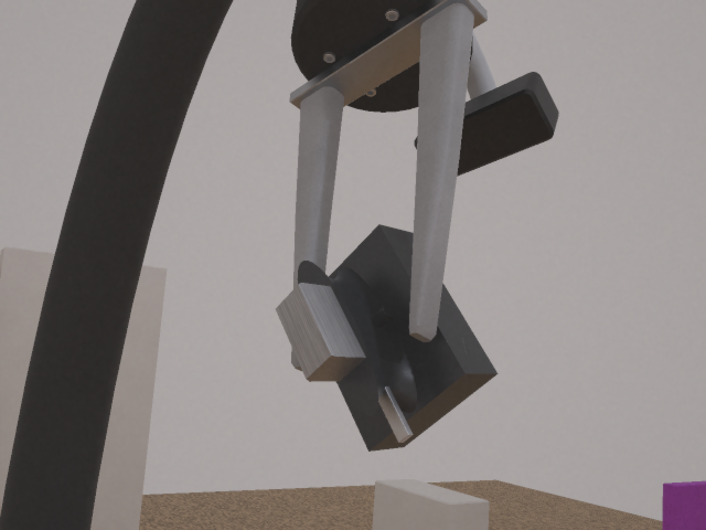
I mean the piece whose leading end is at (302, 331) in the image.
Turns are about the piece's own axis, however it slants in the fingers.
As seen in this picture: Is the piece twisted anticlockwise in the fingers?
Yes

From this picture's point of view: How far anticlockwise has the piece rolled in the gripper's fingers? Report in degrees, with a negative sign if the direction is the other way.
23

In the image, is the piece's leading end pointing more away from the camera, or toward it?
Toward

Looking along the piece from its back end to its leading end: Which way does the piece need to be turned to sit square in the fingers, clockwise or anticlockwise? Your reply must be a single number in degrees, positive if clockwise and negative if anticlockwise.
-23
